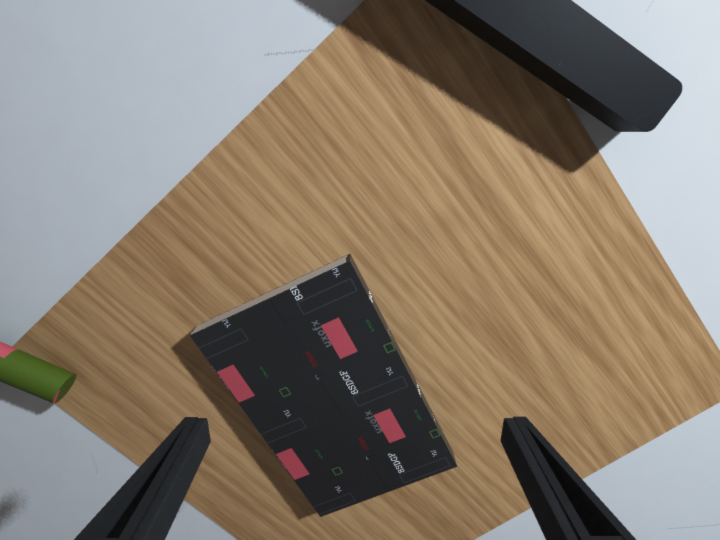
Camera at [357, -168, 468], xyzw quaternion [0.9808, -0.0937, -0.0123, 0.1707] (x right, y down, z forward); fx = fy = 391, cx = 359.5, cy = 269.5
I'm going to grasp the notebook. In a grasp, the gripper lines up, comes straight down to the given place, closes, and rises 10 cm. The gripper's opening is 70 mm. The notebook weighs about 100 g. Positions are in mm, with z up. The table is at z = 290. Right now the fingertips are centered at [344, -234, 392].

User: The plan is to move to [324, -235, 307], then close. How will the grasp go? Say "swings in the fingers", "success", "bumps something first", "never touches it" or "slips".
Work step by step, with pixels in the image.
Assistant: Open fingertips: [235, 300] and [391, 300]
Their height above the table: 17 mm
Way in: clear.
Between the pads: nothing. They close 5 mm short of it.
Answer: never touches it
